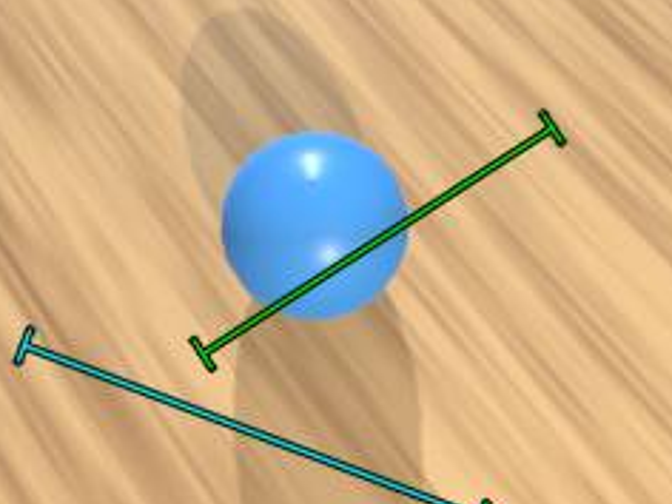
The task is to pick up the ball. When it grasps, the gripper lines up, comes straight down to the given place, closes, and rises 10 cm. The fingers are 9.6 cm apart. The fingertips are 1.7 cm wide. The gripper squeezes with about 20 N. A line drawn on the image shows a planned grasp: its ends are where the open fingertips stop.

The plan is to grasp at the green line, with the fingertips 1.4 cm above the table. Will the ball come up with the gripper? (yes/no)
yes
